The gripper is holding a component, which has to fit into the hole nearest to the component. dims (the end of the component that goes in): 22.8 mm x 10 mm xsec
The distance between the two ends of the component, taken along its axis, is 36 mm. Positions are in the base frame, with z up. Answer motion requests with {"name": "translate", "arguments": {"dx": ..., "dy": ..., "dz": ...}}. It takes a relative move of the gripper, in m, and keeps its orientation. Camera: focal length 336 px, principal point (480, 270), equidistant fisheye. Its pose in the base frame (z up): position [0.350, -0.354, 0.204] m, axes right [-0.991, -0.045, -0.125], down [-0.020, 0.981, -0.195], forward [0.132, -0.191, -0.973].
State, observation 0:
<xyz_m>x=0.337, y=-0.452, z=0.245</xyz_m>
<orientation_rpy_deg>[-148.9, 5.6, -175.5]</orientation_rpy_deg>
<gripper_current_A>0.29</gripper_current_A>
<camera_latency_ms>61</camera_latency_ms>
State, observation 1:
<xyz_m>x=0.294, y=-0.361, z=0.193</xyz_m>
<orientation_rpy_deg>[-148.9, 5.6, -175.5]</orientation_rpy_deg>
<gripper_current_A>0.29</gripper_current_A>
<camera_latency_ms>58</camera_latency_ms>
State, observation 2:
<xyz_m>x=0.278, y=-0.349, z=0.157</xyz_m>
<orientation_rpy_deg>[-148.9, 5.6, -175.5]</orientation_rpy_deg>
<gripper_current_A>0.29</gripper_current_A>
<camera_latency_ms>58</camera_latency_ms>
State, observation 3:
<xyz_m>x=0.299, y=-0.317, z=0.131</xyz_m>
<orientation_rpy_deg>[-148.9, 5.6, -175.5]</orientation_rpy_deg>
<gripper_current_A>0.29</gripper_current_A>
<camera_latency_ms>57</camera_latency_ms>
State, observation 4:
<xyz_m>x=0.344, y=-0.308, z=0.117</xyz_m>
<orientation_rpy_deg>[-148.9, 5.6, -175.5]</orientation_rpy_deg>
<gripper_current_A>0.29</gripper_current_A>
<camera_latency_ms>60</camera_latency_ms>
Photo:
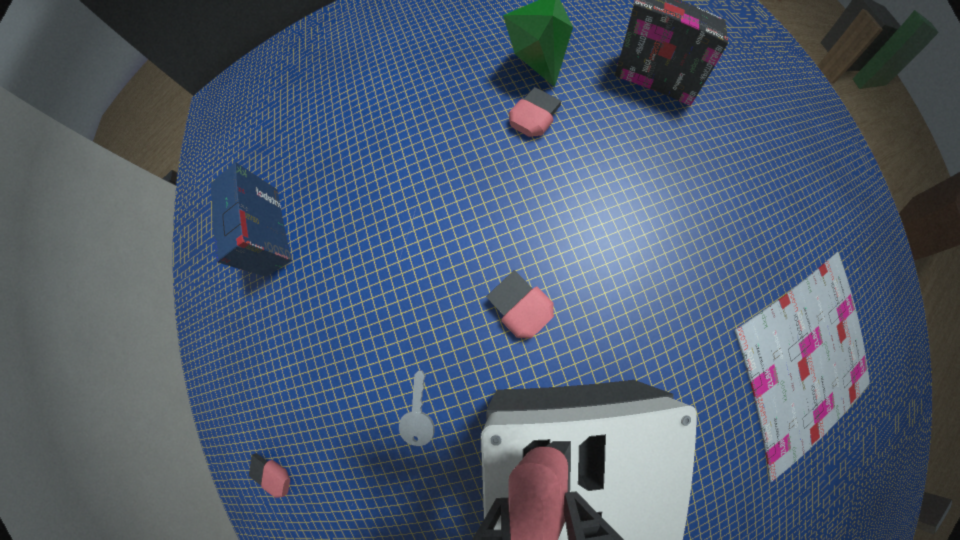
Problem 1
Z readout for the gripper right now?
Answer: 0.117 m
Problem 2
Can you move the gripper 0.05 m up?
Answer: {"name": "translate", "arguments": {"dx": 0.000, "dy": 0.000, "dz": 0.050}}
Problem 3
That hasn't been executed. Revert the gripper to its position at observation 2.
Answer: {"name": "translate", "arguments": {"dx": -0.066, "dy": -0.041, "dz": 0.040}}
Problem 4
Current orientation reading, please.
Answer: [-148.9, 5.6, -175.5]
